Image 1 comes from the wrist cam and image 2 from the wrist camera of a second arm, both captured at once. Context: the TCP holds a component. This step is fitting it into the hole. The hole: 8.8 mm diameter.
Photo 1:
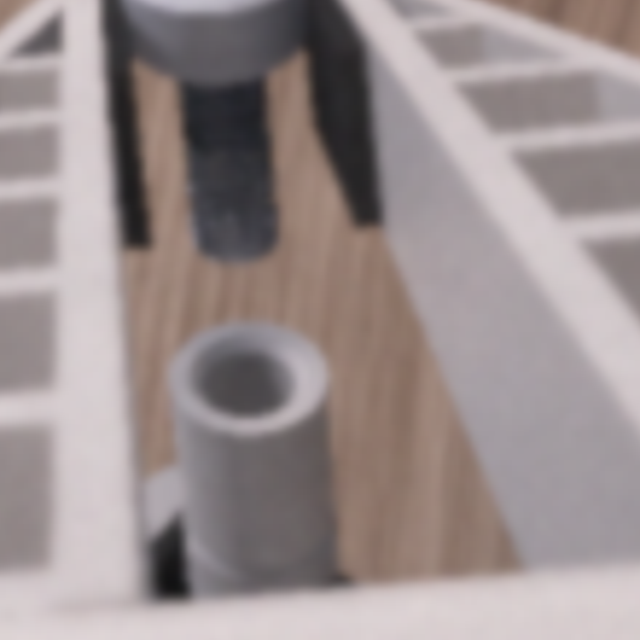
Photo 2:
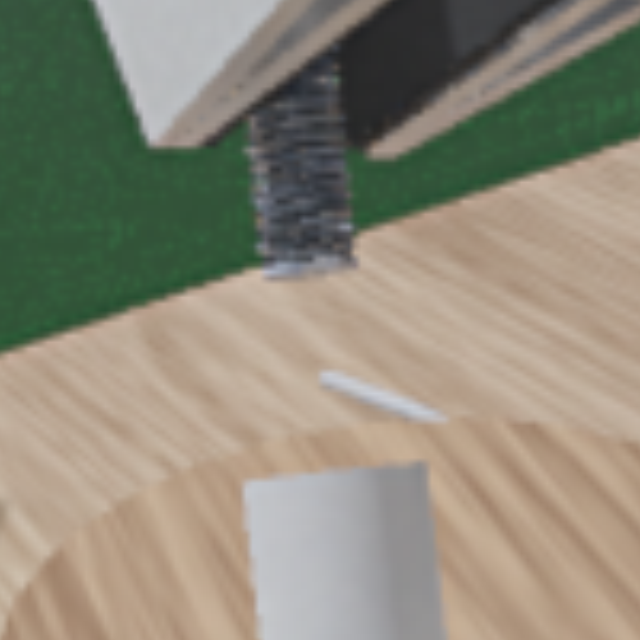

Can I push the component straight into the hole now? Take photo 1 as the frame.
Yes. It's lined up and straight, so guide it straight in.
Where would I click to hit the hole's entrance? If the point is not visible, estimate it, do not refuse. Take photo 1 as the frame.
[247, 375]
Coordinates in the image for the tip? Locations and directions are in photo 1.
[235, 238]
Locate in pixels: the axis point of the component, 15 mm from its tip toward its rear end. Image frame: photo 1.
[223, 97]
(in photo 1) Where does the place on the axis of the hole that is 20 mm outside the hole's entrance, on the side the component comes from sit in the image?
[232, 198]
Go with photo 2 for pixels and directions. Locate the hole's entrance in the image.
[334, 472]
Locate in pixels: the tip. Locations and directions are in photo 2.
[311, 274]
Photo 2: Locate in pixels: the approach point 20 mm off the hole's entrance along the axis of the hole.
[304, 218]
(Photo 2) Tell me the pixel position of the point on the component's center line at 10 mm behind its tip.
[296, 147]
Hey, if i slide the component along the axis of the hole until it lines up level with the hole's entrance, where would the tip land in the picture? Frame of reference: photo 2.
[334, 472]
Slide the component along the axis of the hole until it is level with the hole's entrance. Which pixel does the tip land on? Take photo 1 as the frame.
[247, 375]
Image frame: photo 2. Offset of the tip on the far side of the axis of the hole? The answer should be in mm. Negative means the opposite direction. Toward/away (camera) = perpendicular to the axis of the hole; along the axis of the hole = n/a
0.0
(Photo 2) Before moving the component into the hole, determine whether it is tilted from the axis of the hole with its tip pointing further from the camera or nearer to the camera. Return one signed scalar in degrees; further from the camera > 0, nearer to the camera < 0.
0
